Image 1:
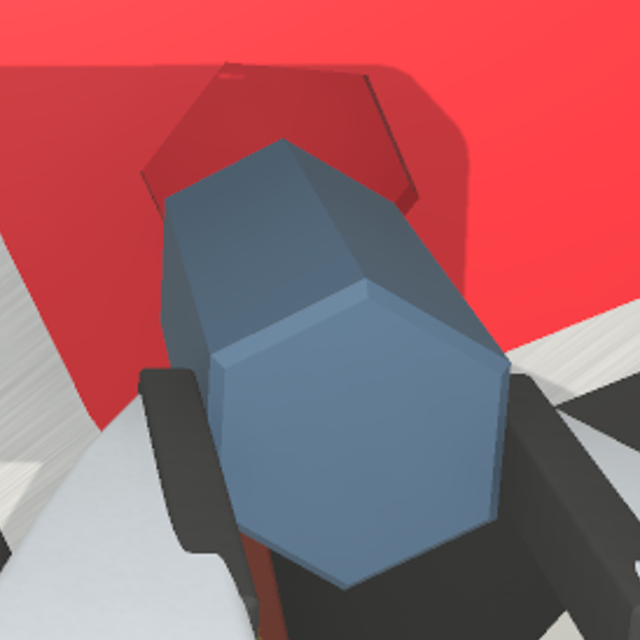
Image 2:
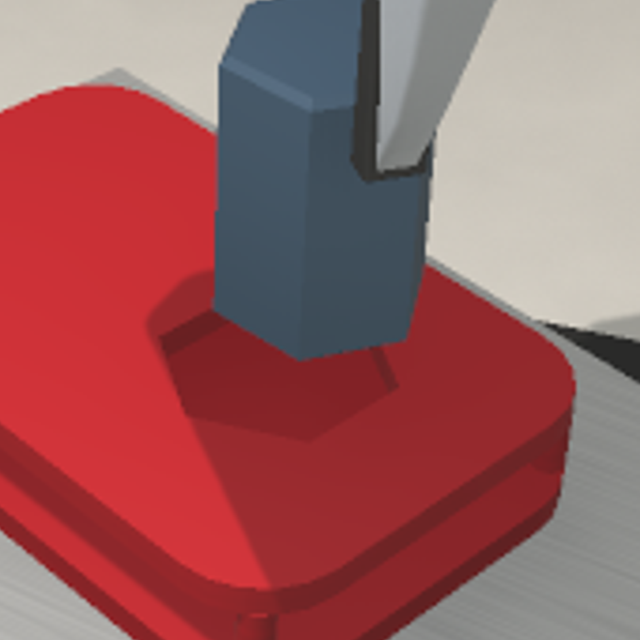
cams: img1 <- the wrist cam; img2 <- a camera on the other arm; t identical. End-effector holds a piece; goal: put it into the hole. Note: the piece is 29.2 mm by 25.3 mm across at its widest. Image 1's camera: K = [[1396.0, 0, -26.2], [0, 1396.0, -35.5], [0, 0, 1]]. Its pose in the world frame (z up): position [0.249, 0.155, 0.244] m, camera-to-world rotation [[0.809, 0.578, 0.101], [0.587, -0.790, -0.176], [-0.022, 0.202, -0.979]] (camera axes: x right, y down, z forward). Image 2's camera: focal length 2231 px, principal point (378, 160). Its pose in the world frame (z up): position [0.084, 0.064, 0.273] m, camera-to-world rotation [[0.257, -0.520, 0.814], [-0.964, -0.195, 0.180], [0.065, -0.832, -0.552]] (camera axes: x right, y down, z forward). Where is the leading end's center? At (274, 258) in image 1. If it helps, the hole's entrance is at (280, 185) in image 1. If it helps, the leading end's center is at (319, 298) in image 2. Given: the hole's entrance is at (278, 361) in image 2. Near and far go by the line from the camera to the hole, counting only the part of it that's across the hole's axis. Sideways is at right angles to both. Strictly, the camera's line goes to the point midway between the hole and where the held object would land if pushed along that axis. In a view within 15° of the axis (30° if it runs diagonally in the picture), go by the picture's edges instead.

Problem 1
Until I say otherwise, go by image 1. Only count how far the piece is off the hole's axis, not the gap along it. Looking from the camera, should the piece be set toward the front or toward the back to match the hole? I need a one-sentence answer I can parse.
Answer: It should be set toward the front.

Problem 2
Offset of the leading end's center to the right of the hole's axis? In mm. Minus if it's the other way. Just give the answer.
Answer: -4.4

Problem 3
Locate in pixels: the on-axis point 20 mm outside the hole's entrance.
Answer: (316, 252)

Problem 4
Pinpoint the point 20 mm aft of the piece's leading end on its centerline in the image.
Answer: (310, 339)

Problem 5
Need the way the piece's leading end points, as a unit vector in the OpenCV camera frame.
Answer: [0.03, -0.19, 0.98]

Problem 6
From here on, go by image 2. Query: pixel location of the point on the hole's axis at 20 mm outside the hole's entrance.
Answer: (284, 240)

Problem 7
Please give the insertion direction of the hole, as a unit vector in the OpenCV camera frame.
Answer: [-0.06, 0.83, 0.55]

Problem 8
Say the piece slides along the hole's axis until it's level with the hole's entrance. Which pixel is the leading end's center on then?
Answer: (315, 368)

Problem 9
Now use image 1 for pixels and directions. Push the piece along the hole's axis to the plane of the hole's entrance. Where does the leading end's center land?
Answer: (255, 219)
